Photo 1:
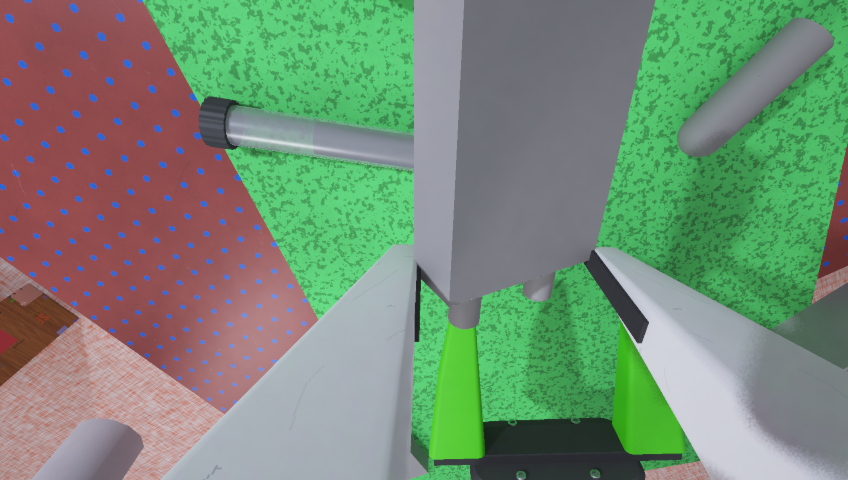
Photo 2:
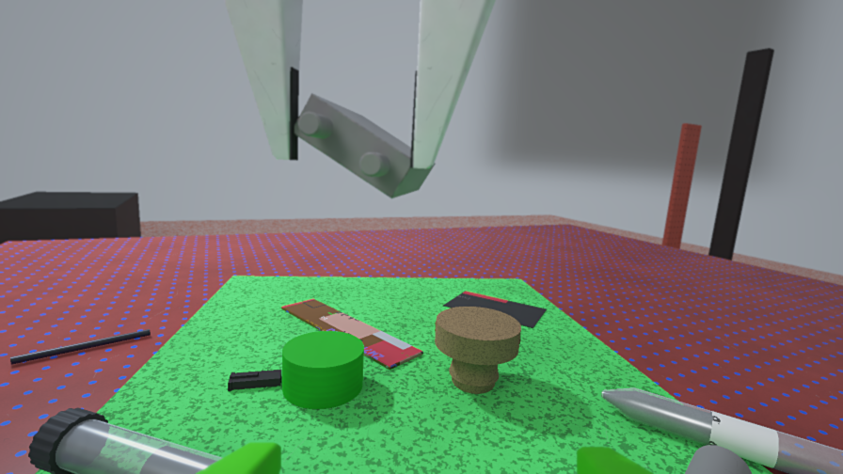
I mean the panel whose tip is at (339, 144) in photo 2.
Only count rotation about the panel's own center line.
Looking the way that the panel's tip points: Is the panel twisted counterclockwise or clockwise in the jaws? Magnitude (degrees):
Counterclockwise, 29.2°

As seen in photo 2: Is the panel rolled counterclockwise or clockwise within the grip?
Clockwise

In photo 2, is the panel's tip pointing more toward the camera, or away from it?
Toward

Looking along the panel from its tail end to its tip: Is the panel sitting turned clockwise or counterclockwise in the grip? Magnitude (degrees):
Counterclockwise, 29.2°
